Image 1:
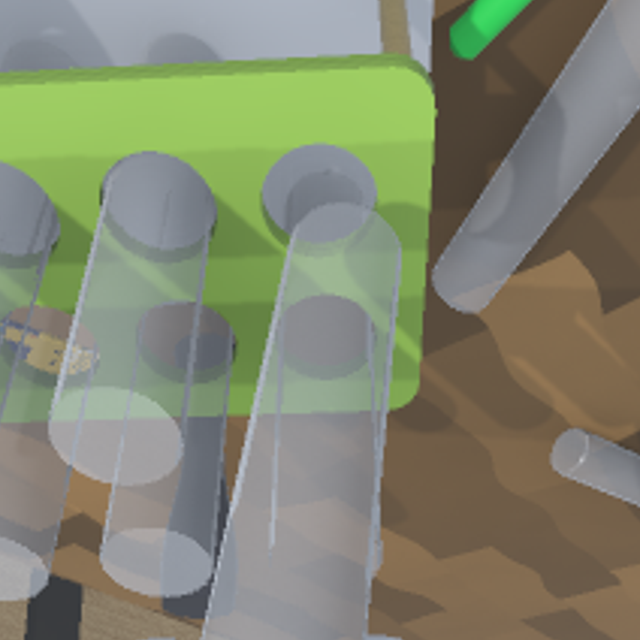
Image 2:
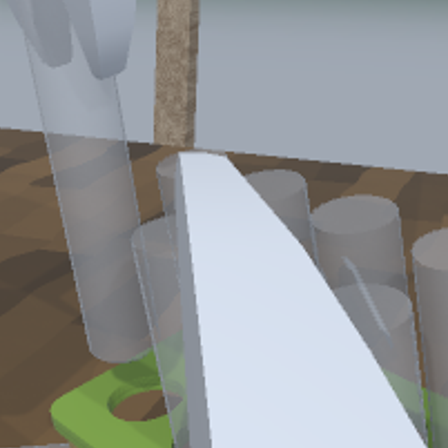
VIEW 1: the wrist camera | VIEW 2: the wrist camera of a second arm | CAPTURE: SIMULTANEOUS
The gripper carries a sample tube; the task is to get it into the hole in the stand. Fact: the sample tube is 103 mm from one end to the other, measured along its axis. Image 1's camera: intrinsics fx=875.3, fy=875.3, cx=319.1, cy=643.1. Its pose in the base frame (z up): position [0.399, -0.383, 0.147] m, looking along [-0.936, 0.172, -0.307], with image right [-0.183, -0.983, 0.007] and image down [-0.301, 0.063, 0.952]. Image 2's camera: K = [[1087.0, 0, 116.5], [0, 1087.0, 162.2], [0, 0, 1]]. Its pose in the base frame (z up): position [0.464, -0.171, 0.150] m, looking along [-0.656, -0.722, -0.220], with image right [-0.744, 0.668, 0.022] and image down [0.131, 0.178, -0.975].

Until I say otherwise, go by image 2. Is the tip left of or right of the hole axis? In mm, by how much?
2.1 mm left

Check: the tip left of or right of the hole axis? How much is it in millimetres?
2.1 mm left

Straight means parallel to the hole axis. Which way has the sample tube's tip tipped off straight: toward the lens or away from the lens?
Away from the lens, by 6°.

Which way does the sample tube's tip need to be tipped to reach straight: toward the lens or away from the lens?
Toward the lens, by 6°.

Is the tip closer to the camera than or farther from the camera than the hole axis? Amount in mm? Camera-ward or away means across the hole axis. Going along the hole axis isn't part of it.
3.8 mm farther
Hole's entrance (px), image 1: [319, 203]
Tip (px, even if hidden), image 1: [345, 254]
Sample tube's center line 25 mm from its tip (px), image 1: [329, 351]
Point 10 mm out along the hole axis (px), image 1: [319, 237]
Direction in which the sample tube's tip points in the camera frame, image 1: [0.11, -0.82, 0.56]
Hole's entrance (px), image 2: [145, 397]
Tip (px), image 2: [124, 343]
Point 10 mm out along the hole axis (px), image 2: [138, 365]
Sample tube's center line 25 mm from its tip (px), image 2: [109, 262]
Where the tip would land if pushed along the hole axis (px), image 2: [135, 391]
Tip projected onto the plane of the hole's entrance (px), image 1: [344, 202]

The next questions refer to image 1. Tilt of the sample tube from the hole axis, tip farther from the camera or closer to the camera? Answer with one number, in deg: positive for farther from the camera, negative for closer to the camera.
1

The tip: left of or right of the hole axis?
Right

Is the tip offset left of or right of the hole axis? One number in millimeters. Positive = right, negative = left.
4.3
